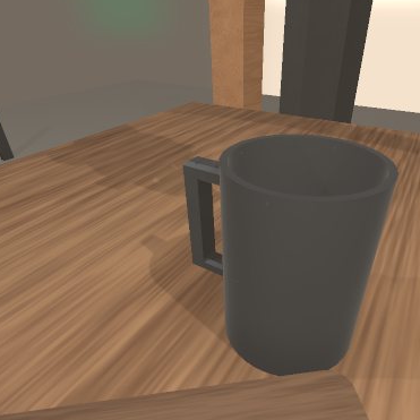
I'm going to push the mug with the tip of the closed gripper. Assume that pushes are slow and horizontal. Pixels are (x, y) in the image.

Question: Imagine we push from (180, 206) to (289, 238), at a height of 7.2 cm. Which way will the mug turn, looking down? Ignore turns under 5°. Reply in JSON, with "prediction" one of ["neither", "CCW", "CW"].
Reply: {"prediction": "CCW"}
